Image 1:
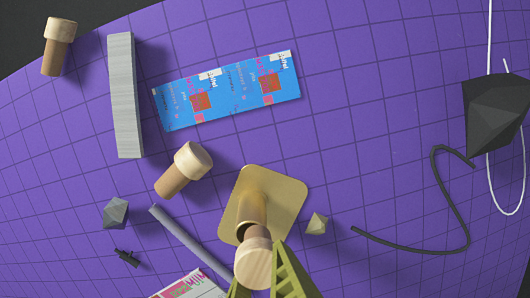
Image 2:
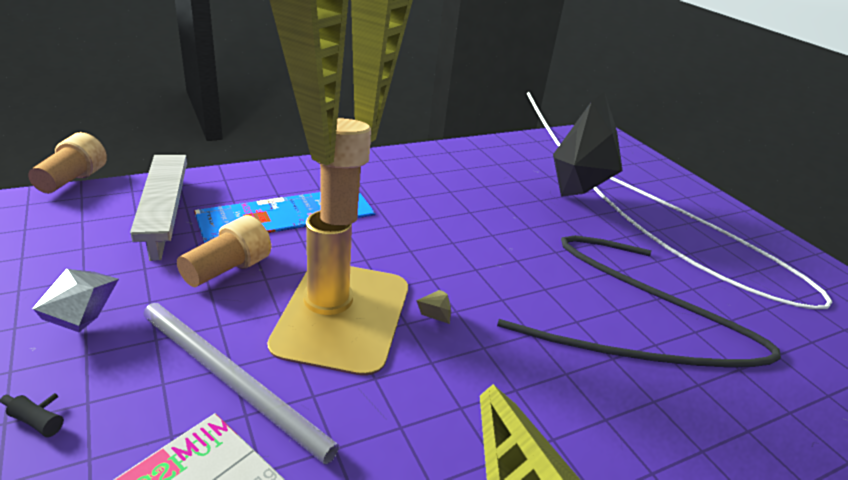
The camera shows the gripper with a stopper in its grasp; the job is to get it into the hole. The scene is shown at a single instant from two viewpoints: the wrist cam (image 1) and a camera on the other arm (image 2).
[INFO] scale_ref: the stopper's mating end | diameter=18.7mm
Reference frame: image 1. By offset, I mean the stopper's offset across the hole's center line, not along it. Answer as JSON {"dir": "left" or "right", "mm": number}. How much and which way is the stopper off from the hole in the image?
{"dir": "right", "mm": 4.6}

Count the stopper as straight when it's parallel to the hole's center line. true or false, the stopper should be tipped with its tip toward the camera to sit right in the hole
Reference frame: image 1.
true

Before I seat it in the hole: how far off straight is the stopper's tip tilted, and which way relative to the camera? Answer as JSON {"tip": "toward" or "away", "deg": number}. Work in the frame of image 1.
{"tip": "away", "deg": 10}

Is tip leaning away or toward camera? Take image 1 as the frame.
away
